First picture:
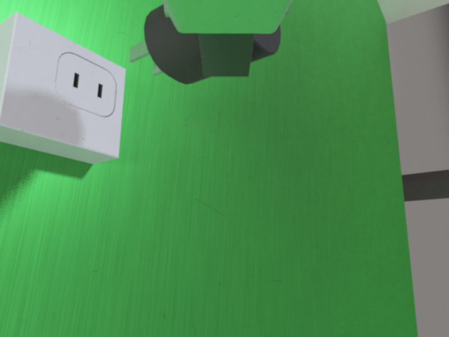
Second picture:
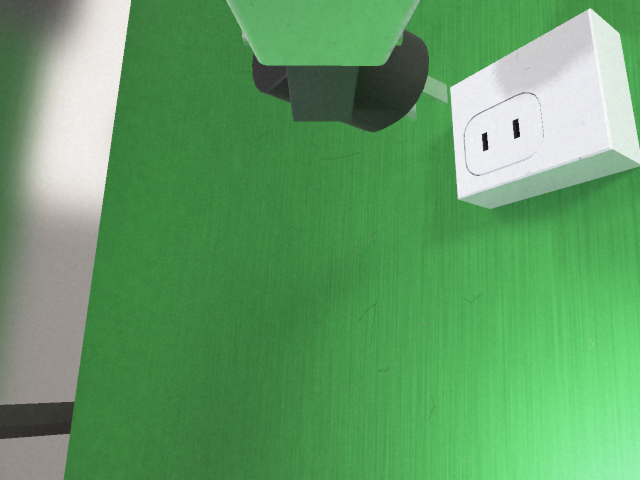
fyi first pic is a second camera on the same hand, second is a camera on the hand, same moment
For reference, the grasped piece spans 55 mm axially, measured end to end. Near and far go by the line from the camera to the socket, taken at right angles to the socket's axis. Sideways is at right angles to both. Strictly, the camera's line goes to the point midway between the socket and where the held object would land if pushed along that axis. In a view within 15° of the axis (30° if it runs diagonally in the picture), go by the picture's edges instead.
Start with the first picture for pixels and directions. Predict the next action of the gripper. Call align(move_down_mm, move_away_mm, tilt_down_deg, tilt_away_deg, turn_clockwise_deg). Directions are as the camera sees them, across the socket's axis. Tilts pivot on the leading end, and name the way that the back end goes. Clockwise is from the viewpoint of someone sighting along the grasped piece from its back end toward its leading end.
align(-0.2, -0.2, 0, 0, 0)
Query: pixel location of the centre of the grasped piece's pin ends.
(142, 62)
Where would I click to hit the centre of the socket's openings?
(88, 85)
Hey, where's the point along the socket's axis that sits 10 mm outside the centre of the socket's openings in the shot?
(101, 79)
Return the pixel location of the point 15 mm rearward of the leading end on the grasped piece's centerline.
(169, 50)
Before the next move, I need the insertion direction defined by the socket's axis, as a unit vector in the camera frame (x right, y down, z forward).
[-0.81, 0.14, 0.57]
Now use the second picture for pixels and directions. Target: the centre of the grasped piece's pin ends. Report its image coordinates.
(430, 104)
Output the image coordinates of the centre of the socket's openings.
(500, 135)
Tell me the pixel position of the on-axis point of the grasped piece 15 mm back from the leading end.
(396, 88)
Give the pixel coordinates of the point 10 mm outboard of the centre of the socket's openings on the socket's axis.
(483, 127)
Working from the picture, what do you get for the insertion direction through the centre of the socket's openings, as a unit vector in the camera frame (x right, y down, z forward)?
[0.81, 0.15, 0.56]
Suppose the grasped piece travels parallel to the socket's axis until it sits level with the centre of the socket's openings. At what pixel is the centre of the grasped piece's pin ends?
(499, 135)
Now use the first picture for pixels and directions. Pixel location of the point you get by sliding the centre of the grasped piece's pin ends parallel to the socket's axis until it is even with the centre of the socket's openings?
(89, 86)
